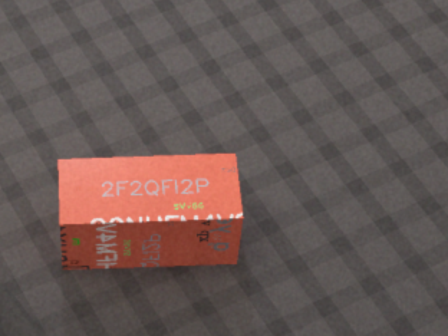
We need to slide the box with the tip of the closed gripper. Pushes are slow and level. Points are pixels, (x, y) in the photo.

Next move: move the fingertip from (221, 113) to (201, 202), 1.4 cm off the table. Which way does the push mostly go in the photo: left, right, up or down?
down

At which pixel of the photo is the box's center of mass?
(148, 212)

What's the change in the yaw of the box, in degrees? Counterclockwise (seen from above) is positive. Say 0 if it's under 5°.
-27
